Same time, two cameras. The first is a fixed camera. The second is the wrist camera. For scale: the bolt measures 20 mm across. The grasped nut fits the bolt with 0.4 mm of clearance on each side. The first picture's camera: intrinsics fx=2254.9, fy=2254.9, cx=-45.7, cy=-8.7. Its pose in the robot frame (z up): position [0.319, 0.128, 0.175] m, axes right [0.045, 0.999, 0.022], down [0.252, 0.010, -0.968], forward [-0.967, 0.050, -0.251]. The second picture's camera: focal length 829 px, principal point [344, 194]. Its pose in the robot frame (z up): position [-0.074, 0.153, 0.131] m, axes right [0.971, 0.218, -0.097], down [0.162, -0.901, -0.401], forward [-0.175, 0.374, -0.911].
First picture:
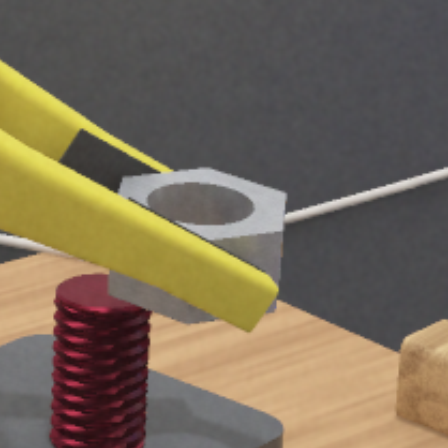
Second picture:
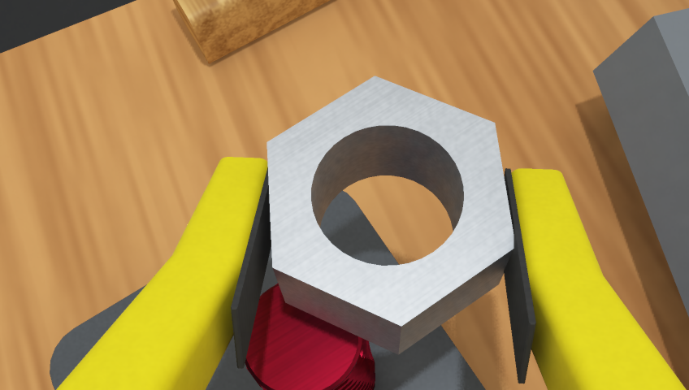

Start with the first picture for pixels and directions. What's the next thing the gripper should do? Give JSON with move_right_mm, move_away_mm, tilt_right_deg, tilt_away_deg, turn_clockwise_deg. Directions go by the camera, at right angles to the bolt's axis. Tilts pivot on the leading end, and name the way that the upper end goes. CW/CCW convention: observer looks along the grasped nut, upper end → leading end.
{"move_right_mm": -17.9, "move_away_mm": 8.0, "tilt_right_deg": -1, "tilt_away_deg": 3, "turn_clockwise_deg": 0}
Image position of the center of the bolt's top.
[103, 290]
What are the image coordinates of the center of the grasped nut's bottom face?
[195, 283]
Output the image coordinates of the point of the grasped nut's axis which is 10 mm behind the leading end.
[198, 236]
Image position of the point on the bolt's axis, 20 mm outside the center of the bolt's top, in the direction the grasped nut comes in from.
[107, 195]
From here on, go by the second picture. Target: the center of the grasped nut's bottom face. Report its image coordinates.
[386, 236]
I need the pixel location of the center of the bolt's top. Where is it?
[300, 335]
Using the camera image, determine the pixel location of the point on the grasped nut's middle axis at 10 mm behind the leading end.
[386, 212]
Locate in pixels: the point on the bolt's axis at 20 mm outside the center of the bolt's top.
[278, 298]
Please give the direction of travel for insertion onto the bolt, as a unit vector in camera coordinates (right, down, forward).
[0.10, 0.40, 0.91]
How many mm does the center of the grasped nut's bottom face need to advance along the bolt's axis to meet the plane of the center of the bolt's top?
6 mm
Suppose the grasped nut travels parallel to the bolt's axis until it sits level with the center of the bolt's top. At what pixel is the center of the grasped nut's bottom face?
[387, 249]
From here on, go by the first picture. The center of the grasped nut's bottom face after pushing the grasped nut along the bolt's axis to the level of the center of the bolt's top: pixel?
[193, 311]
